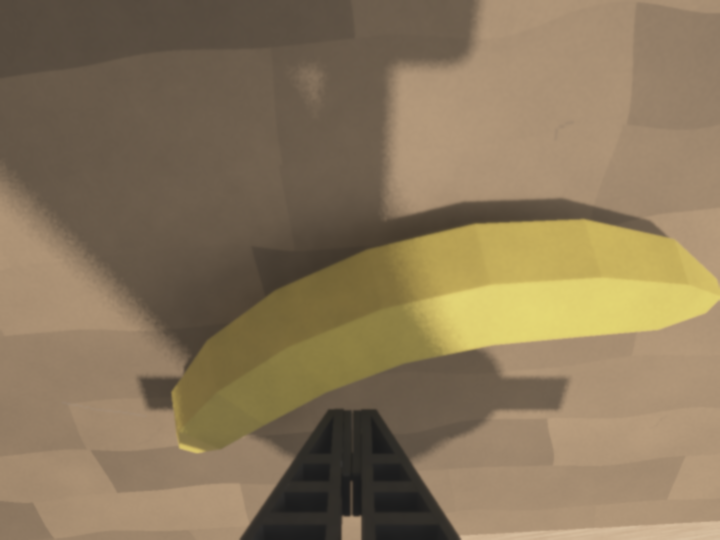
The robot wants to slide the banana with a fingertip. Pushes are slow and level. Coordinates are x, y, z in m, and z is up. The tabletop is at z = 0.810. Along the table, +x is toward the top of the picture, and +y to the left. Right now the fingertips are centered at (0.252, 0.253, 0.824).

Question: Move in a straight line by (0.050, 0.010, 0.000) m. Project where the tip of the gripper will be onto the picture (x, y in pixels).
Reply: (304, 274)

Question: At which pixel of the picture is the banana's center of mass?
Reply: (398, 324)

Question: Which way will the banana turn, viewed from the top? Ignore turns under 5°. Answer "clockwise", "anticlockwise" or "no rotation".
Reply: clockwise

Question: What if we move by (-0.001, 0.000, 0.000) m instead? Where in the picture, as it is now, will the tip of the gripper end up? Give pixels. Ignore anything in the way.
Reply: (352, 431)

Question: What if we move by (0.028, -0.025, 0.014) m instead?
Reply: (461, 390)

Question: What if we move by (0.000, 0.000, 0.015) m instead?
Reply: (351, 477)

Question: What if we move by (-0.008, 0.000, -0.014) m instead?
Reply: (353, 414)

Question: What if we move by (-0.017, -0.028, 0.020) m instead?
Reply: (459, 536)

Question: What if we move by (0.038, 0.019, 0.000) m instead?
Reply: (270, 318)

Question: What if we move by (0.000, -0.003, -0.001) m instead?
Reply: (362, 426)
